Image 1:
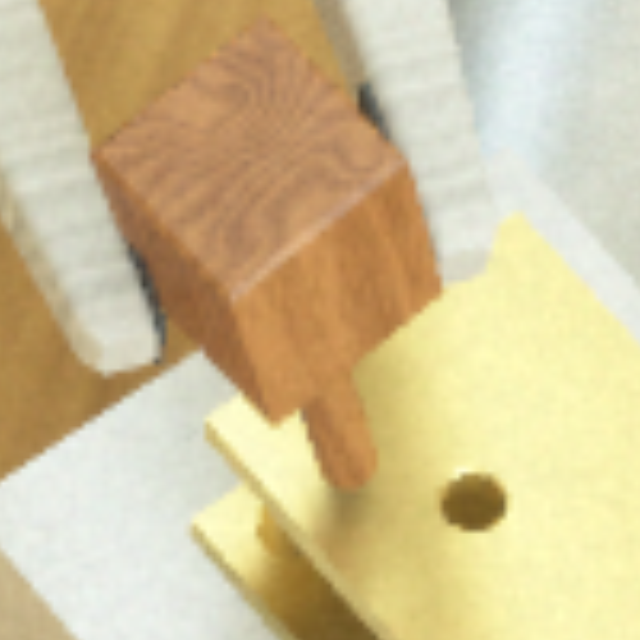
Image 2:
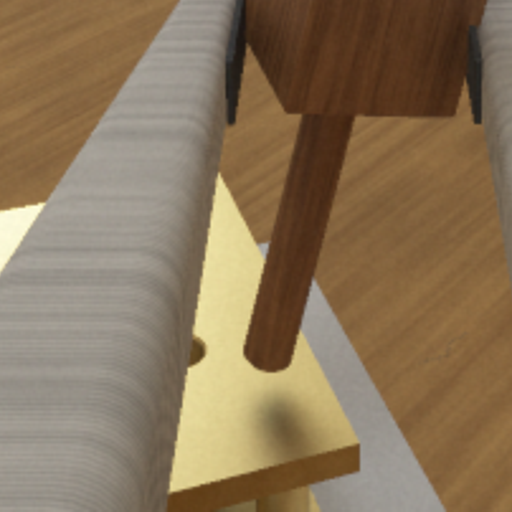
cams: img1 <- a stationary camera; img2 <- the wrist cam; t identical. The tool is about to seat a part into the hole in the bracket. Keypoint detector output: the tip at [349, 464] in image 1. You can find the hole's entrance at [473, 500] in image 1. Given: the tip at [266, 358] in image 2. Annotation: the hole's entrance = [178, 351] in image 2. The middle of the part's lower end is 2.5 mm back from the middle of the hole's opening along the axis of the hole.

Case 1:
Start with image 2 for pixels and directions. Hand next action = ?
Tilt the part's top 14° left and 2° to the far side, pivoting on its tip. Shift the part 8 mm left and 5 mm to the far side. Then guide it straight in.
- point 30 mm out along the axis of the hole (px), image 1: [522, 304]
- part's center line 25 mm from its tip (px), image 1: [302, 322]
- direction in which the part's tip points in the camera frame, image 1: [0.18, 0.35, 0.92]
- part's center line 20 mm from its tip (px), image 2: [314, 171]
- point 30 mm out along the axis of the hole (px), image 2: [166, 65]
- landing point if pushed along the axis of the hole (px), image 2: [266, 381]
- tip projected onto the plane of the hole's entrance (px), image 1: [346, 479]
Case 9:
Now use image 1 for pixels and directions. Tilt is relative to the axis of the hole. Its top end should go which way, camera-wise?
Away from the camera.
